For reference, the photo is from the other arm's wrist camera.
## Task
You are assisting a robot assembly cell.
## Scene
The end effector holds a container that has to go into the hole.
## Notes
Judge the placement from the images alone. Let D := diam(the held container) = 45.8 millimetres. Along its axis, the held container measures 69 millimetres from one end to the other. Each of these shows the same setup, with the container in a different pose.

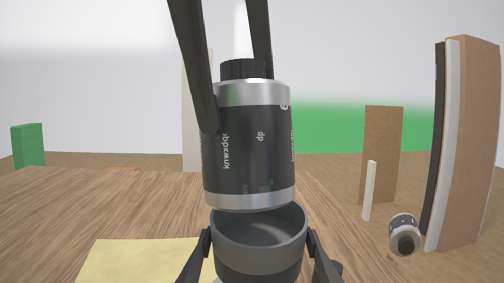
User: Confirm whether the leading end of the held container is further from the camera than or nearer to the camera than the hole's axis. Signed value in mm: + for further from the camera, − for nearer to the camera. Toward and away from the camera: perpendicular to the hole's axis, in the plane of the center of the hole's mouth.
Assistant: 2.2

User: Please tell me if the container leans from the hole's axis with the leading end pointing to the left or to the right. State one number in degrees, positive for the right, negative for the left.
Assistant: 4.4

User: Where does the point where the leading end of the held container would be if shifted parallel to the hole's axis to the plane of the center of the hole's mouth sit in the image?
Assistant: [250, 212]

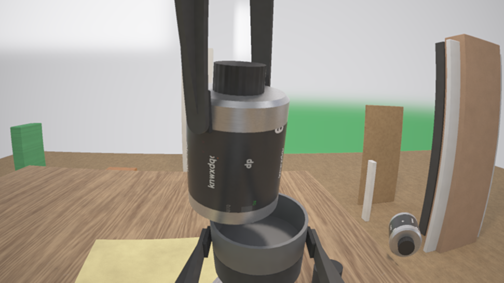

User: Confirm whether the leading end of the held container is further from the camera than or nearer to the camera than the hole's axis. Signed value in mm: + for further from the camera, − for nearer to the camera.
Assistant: 6.3

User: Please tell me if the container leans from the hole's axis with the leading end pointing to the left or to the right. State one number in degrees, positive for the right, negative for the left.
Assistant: -3.4

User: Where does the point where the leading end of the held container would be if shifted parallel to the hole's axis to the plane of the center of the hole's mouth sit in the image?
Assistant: [233, 208]

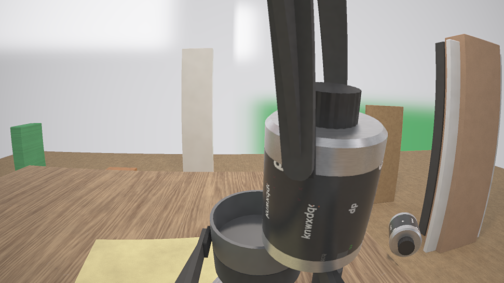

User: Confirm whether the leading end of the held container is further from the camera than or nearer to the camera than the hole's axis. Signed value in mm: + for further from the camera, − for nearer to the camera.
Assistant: -15.8

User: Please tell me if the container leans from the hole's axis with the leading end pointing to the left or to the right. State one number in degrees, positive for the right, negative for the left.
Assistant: 0.0

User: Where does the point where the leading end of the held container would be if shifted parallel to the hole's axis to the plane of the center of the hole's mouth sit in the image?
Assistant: [311, 239]

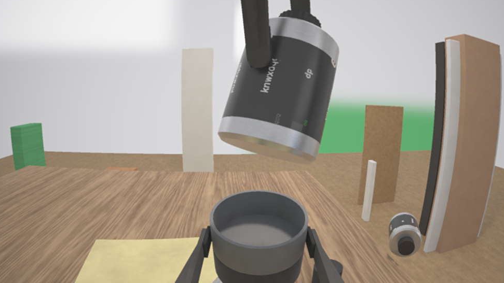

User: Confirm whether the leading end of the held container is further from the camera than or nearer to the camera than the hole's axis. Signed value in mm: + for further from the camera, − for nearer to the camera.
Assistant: -1.2

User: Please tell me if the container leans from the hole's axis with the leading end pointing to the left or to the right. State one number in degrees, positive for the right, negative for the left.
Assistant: -13.6

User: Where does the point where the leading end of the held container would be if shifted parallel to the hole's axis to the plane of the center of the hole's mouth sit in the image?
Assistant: [263, 216]

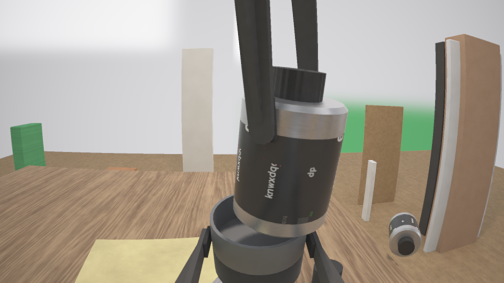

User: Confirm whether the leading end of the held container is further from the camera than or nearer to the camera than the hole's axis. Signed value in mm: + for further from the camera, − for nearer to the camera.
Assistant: -2.1

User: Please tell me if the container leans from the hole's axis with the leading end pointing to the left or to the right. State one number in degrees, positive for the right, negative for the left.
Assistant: -4.6

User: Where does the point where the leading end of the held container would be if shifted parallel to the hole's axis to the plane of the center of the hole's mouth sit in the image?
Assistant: [278, 218]

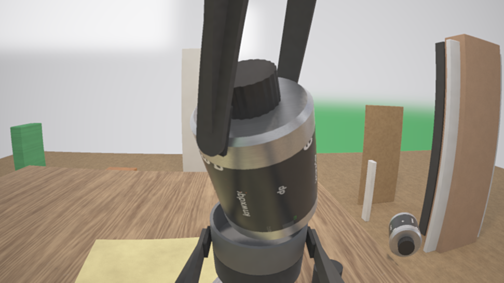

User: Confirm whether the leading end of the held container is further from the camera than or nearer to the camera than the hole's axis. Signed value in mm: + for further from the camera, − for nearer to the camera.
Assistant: -0.9

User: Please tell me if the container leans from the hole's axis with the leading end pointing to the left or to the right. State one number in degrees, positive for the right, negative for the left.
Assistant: 9.7

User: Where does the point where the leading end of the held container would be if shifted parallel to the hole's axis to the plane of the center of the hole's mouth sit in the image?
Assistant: [270, 216]

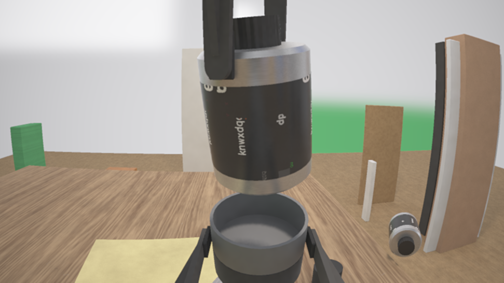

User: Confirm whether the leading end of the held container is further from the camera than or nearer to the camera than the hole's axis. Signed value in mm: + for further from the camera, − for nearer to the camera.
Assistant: 2.2

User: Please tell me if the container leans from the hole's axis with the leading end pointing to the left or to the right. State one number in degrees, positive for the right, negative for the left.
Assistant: 5.3

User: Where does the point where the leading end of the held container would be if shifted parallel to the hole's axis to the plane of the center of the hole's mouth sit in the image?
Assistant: [261, 212]

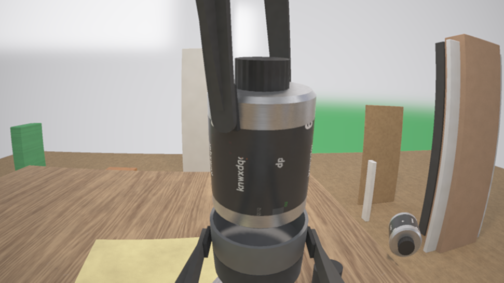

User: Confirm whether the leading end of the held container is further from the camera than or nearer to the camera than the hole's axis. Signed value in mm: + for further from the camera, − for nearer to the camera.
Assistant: 0.0

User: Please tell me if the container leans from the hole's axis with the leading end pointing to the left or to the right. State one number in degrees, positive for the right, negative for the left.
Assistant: 0.0

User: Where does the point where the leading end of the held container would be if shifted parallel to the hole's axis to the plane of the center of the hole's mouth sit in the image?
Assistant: [259, 215]
